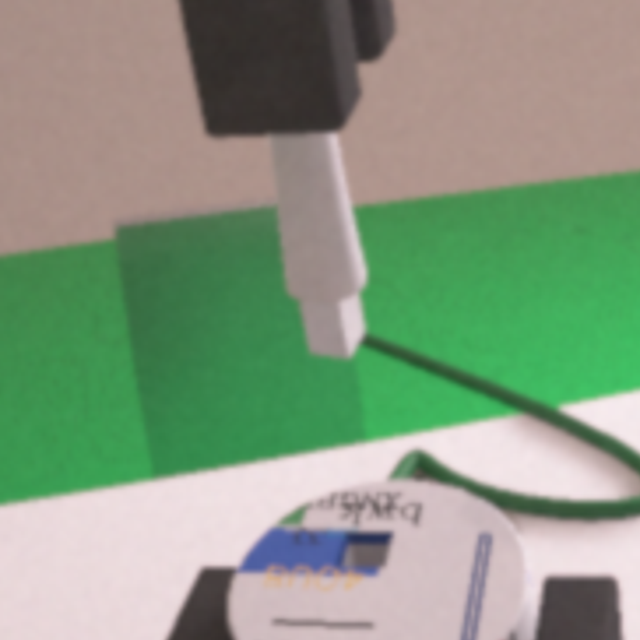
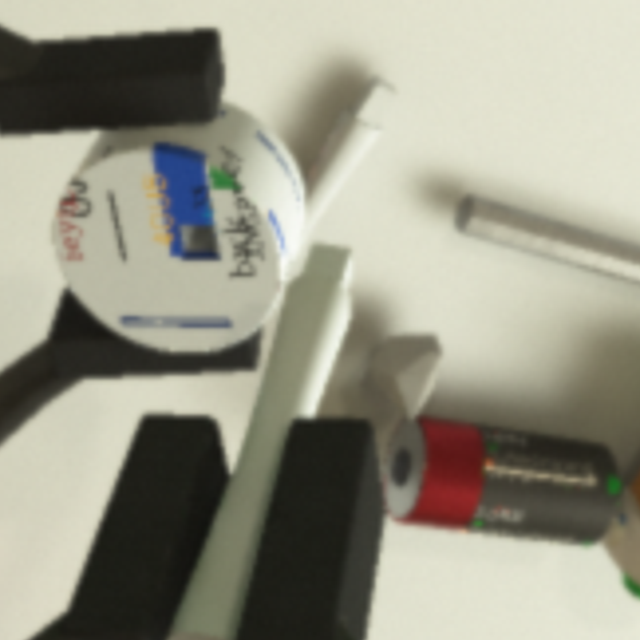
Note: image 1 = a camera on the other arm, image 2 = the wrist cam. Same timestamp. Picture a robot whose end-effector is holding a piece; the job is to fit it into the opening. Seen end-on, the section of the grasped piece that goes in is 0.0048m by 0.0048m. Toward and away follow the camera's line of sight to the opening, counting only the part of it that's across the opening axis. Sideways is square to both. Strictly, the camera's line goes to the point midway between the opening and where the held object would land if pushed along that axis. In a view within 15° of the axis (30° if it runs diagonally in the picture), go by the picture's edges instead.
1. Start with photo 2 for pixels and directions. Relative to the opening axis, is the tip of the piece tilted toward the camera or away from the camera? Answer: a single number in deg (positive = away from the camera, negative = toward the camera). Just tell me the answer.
-3
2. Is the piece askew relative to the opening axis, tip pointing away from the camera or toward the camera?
toward
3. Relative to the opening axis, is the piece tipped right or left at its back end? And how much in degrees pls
left, 1°
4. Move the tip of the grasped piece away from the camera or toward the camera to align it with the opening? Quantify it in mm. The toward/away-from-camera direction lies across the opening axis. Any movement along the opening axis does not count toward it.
away, 13.0 mm
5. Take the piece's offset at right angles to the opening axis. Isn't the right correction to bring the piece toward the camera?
No
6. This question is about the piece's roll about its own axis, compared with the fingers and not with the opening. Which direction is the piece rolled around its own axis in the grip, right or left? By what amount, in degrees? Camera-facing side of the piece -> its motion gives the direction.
right, 9°
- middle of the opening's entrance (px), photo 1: (364,549)
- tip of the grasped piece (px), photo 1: (337,343)
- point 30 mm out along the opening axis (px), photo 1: (305,312)
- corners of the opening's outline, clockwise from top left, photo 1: (345,530), (394,531), (385,568), (334,567)
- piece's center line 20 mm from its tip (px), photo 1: (310,190)
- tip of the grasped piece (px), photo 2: (331,260)
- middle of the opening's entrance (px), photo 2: (197,242)
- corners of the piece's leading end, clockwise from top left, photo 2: (312,241), (352,247), (350,279), (311,273)
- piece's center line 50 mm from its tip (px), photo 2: (231,582)
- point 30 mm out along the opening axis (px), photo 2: (136,387)
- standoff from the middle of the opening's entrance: 11.9 mm
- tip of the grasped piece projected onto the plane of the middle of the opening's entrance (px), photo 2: (346,208)
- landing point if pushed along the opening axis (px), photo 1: (356,425)
